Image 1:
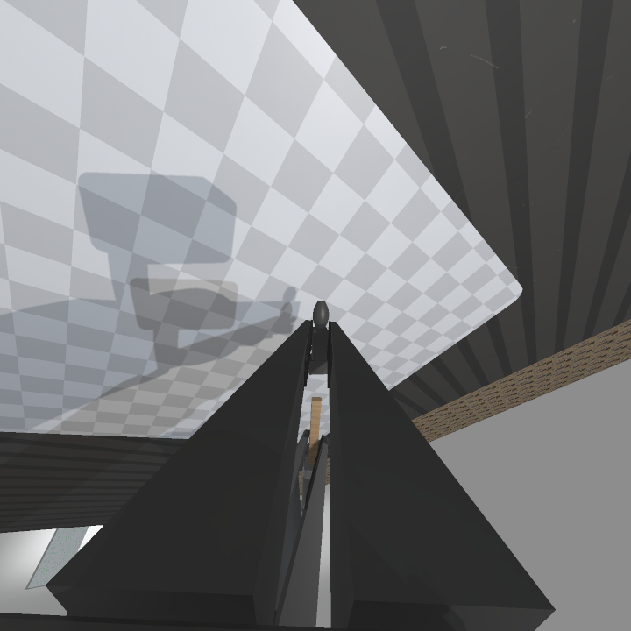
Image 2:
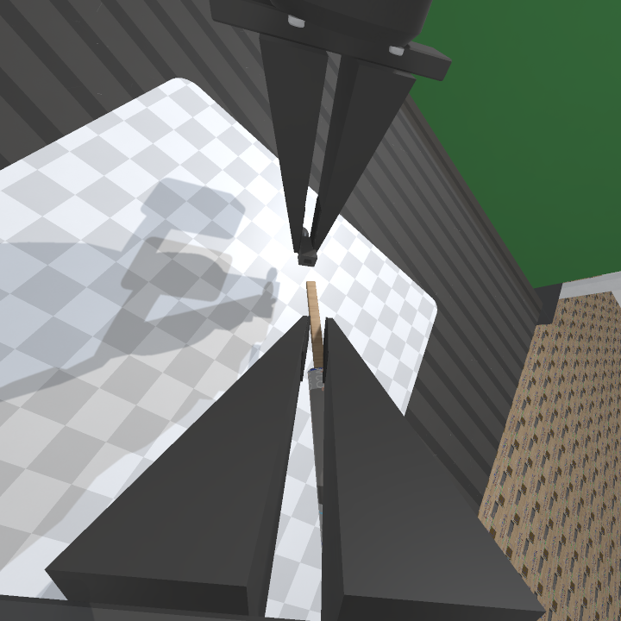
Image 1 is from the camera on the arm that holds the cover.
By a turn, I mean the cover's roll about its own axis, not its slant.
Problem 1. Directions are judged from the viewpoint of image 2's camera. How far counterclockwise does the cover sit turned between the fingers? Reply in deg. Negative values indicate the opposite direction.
-9
